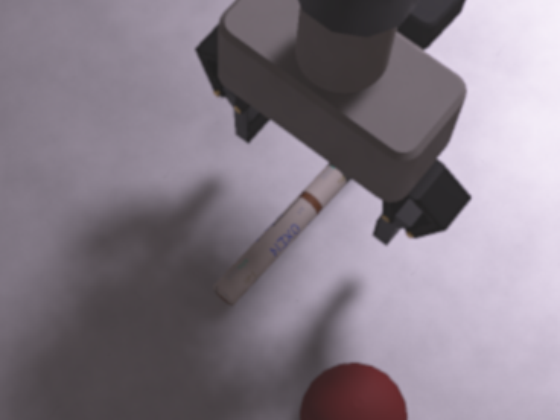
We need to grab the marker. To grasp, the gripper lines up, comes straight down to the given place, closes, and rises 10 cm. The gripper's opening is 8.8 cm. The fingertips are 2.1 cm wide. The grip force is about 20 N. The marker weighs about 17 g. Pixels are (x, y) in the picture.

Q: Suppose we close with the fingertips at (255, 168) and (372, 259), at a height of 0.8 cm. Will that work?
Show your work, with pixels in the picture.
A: Way in: clear.
The fingers overlap it by 0.8 cm from their tips.
Width at the pads: 1.5 cm
Once gripped, the pads press on it about 5° from head-on.
Weight: about 17 g
Center of mass: (303, 210), 0.2 cm horizontally from the middle of where it's gripped
The pads can hold that.
Answer: Yes
